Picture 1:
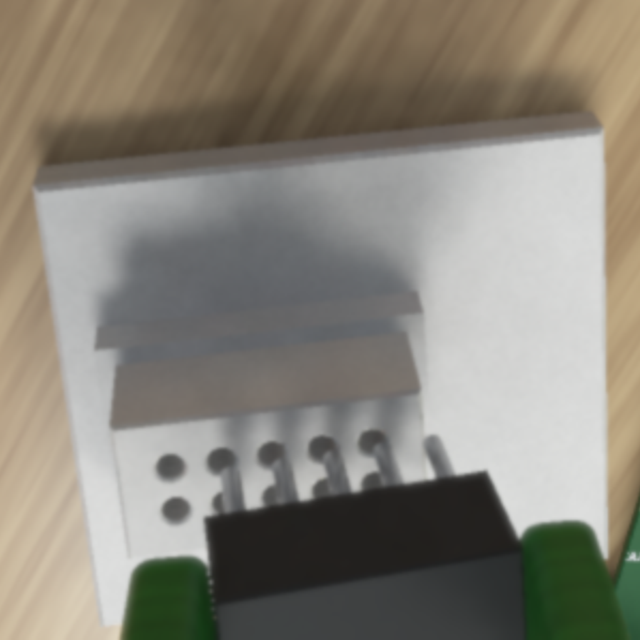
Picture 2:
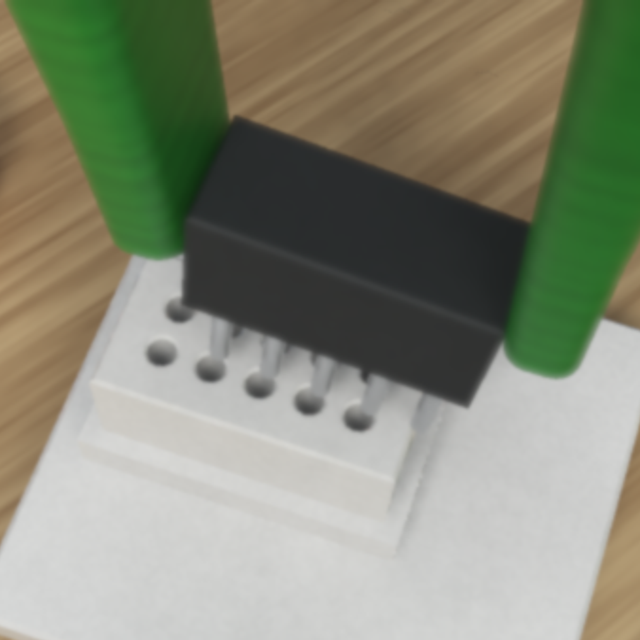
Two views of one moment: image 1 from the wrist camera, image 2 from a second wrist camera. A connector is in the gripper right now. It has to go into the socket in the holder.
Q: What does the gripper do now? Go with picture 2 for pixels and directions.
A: Tilt the connector's rear end 5° left and 2° towards the camera, pivoting on its leading end. Shift the connector 5.8 mm left and 1.4 mm away from the camera. Then slide it straight in.
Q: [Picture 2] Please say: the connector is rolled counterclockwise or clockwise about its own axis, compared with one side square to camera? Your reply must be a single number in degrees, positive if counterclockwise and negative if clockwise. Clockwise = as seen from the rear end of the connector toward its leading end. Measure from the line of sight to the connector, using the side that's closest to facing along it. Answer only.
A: -5
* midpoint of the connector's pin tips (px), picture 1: (334, 481)
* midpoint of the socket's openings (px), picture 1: (274, 476)
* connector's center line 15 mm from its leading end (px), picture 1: (358, 569)
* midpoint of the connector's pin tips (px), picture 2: (328, 366)
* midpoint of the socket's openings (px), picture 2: (268, 361)
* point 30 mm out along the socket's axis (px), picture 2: (270, 185)
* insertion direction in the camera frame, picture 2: [-0.07, 0.34, 0.94]
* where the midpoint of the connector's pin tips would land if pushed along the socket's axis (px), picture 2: (327, 377)
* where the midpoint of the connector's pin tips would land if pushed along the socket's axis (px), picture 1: (332, 466)
